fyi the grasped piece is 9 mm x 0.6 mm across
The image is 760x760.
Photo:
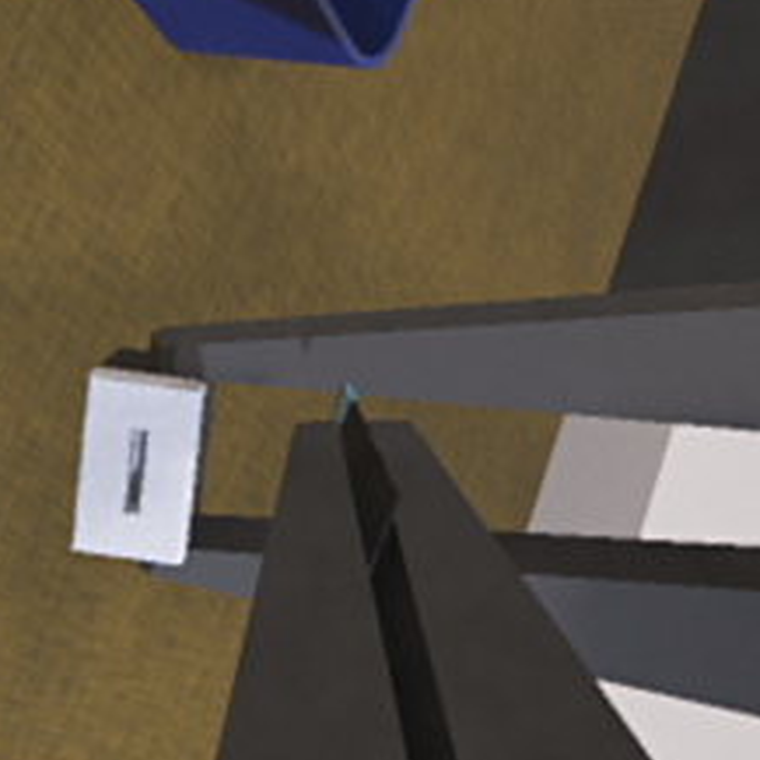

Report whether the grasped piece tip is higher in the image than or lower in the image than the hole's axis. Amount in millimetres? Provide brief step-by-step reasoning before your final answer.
Tip at [331, 416], hole at [135, 471]
Gap along the axis ≈ 0.3 mm
Pushed straight in, it lands at [331, 416]
Its miss has a component of 58.5 px toward the top of the picture
Scale that way ≈ 8.24 px/mm
Offset = 58.5 / 8.24 = 7.1 mm
Answer: higher, 7.1 mm
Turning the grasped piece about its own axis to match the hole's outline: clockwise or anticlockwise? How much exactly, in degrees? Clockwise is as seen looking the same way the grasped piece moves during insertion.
anticlockwise, 13 deg
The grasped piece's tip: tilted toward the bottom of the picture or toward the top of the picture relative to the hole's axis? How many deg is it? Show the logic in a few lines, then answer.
Tip at [331, 416]
30 mm back along its center line: [357, 485]
If it were straight, that would be at [332, 482]
The difference has a component of 3.1 px toward the bottom of the picture
At about 10.53 px/mm, that's 3.1 / 10.53 = 0.3 mm
Its rear end leans asin(0.3 / 30) = 1° that way, so its tip points toward the top of the picture
Answer: up, 1 deg
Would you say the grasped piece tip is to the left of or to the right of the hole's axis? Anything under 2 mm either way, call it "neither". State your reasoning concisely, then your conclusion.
Tip at [331, 416], hole at [135, 471]
Gap along the axis ≈ 0.3 mm
Pushed straight in, it lands at [331, 416]
Its miss has a component of 196.3 px to the right
Scale that way ≈ 8.42 px/mm
Offset = 196.3 / 8.42 = 23.3 mm
Answer: right
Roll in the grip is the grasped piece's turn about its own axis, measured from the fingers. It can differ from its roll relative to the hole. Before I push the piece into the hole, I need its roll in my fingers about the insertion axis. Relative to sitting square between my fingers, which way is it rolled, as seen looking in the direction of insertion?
Clockwise
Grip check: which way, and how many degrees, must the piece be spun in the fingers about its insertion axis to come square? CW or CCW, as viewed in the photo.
CCW 21°
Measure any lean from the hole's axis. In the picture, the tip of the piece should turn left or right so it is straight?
right
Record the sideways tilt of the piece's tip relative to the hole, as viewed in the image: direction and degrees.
Left, 4°
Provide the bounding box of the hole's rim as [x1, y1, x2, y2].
[122, 428, 147, 513]
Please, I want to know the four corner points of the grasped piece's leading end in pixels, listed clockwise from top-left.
[343, 380], [347, 382], [319, 452], [315, 450]
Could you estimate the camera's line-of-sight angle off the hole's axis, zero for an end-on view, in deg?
17 deg
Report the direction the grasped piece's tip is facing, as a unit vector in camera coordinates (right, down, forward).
[0.00, -0.20, 0.98]
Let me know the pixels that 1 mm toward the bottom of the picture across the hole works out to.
8.1
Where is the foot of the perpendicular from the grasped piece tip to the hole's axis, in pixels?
[134, 471]
